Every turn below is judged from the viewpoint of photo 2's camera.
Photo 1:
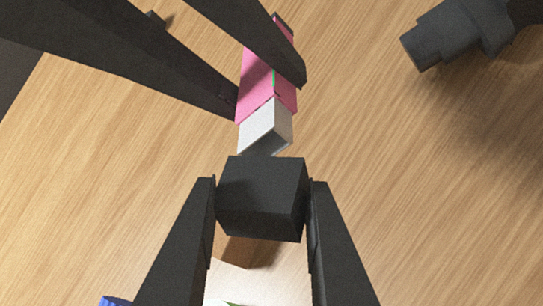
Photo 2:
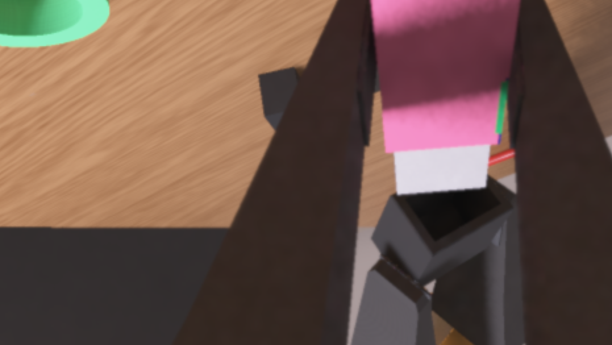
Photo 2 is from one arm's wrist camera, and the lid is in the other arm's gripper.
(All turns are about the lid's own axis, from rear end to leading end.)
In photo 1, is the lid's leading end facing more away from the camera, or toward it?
Away
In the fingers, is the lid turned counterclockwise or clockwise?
Clockwise
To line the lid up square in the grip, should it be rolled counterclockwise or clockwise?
Counterclockwise
